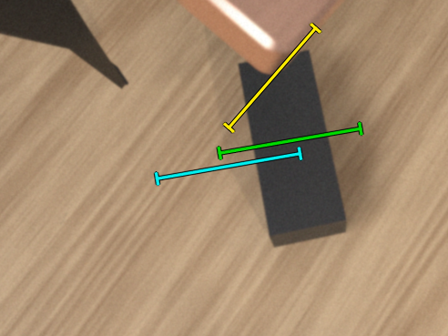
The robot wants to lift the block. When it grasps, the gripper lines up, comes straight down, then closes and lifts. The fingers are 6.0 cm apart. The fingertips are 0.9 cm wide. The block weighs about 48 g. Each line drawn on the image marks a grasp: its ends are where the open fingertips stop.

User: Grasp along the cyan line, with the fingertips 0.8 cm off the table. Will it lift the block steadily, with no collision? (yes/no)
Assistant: no
